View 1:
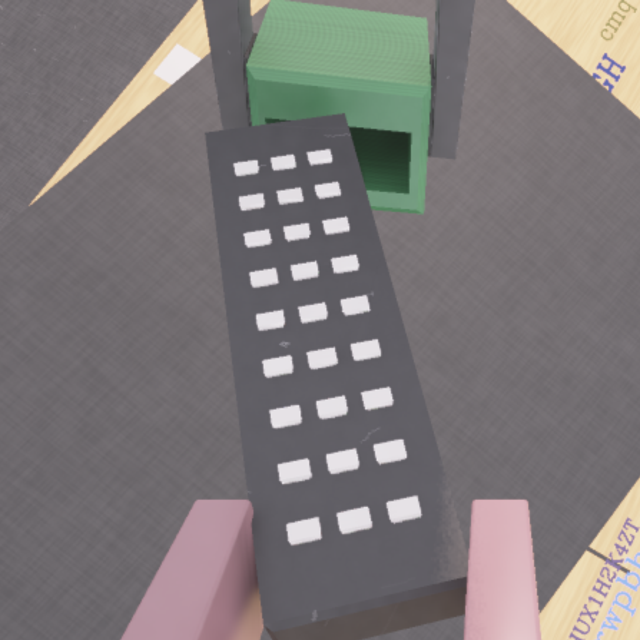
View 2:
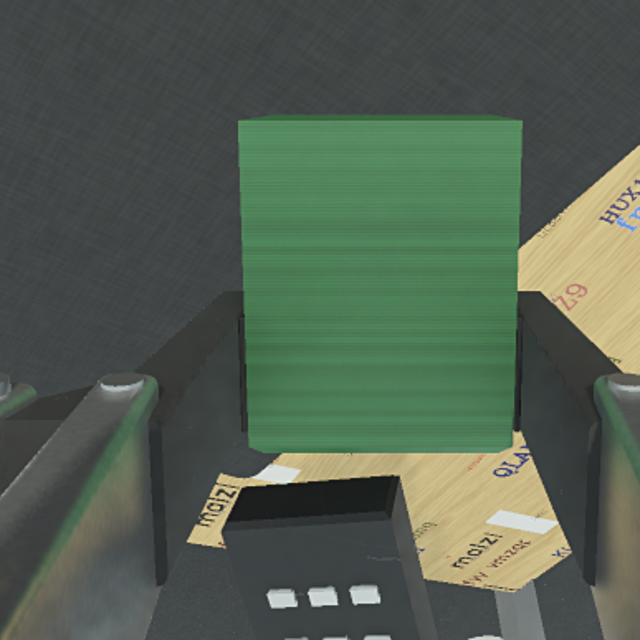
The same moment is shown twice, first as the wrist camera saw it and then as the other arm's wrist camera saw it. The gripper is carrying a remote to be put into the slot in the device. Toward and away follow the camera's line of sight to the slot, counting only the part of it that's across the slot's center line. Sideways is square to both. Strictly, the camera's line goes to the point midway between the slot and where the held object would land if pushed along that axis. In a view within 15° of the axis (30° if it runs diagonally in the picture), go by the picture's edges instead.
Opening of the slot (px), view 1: (340, 157)
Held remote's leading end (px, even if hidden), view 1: (281, 144)
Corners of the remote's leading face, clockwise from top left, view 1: (210, 133), (340, 115), (347, 153), (223, 172)
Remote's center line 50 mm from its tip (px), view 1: (309, 285)
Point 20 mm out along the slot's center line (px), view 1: (335, 193)
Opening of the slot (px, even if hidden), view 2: (380, 412)
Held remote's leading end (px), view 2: (310, 498)
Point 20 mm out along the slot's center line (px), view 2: (380, 509)
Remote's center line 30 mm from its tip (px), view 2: (345, 622)
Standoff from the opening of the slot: 13.4 mm
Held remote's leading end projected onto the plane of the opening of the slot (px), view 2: (308, 430)
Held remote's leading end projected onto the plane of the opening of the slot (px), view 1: (286, 121)
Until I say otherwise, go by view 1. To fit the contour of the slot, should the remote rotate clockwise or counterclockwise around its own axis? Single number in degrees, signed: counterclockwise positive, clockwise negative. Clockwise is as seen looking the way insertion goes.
-9.0
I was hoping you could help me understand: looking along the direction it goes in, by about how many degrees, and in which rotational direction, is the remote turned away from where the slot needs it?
9.0° counterclockwise
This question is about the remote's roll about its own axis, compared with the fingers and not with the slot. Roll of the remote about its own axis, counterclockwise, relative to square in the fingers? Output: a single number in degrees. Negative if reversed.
-1.0
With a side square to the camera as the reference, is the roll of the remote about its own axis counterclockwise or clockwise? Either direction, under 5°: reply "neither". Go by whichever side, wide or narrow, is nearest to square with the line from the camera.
neither
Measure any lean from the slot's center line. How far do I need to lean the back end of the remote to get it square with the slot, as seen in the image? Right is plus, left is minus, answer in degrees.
-13.0°
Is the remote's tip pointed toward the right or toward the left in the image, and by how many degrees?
Toward the left, 13.0°
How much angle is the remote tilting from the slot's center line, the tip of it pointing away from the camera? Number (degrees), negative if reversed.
-6.5
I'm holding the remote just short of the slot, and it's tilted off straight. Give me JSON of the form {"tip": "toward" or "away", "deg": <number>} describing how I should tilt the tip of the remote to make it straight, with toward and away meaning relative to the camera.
{"tip": "away", "deg": 6.5}
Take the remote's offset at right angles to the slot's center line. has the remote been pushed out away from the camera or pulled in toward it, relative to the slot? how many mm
pulled in toward the camera, 4.8 mm
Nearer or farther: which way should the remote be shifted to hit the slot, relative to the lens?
Farther
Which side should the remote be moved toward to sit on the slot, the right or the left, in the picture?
right
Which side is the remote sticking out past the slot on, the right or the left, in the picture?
left
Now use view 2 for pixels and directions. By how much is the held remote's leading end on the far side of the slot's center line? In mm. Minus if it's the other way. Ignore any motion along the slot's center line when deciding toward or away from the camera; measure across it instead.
-6.9
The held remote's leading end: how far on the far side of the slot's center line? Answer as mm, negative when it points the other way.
-6.9
